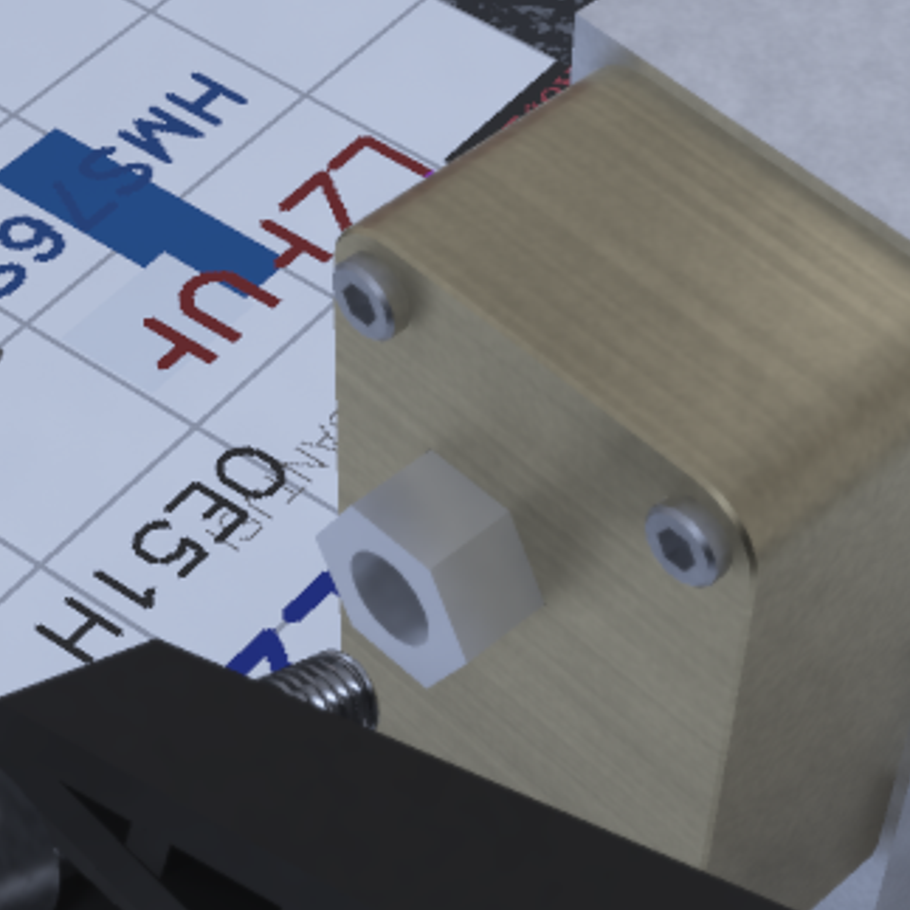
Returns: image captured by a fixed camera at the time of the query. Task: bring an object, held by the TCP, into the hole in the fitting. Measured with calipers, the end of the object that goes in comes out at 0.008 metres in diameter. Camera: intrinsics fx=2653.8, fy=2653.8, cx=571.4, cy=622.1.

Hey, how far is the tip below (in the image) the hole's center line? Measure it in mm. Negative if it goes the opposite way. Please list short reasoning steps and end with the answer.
Tip at [344, 697], hole at [389, 598]
Gap along the axis ≈ 8.1 mm
Pushed straight in, it lands at [421, 640]
Its miss has a component of 52.1 px toward the bottom of the picture
Scale that way ≈ 12.89 px/mm
Offset = 52.1 / 12.89 = 4.0 mm
Final answer: 4.0

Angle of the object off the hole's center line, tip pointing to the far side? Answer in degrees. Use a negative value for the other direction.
19
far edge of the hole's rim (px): [370, 613]
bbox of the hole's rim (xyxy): [351, 550, 428, 646]
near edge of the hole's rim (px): [408, 583]
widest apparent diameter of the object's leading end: 100 px
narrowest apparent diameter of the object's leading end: 67 px
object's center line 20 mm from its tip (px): [148, 781]
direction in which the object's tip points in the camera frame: [0.63, -0.28, 0.73]
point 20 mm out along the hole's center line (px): [192, 743]
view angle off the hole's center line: 65 degrees
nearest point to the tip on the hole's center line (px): [312, 655]
